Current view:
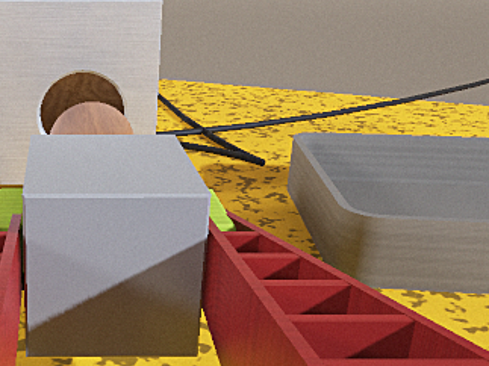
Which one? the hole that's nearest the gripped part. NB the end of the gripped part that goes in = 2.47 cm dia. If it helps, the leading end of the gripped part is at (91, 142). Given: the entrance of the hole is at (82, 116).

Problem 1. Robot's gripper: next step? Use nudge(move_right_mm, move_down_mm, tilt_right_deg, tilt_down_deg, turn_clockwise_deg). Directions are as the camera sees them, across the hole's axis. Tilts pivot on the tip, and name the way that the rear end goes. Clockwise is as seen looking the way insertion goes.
nudge(-1.6, -0.4, 0, 0, 0)

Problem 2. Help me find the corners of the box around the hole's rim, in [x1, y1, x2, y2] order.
[39, 73, 125, 157]

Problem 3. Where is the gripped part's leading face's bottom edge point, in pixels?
(90, 177)

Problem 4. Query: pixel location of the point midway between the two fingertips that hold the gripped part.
(104, 218)

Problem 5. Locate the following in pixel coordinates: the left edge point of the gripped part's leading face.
(55, 142)

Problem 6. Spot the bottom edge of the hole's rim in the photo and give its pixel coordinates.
(82, 157)

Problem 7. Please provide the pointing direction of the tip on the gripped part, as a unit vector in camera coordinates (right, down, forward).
[0.00, -0.37, 0.93]

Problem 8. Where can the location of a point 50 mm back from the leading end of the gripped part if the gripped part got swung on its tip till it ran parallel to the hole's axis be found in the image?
(100, 199)

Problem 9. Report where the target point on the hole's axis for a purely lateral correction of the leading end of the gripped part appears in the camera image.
(85, 141)

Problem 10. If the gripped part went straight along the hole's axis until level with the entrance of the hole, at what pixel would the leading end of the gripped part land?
(87, 117)
